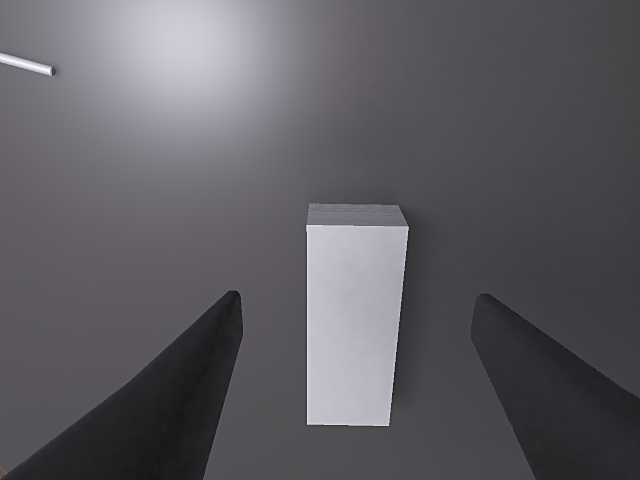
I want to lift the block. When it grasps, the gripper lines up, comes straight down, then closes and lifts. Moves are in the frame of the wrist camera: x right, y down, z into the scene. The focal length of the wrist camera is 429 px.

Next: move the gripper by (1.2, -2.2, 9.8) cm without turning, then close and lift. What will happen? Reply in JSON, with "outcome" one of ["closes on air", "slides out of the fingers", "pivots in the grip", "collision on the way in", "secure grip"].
{"outcome": "secure grip"}

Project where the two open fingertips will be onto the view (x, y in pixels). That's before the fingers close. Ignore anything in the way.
(297, 239) and (429, 240)

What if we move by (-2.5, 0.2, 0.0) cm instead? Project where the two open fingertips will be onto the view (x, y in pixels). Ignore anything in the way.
(160, 319) and (391, 322)

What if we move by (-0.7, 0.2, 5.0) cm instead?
(247, 297) and (414, 299)

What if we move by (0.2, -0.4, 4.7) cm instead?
(267, 284) and (436, 286)

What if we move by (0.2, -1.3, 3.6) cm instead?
(262, 263) and (443, 265)

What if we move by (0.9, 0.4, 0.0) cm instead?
(272, 325) and (503, 328)

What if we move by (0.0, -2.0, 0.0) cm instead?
(241, 246) and (472, 248)

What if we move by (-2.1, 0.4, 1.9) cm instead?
(193, 313) and (394, 316)

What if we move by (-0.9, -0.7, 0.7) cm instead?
(217, 286) and (437, 288)
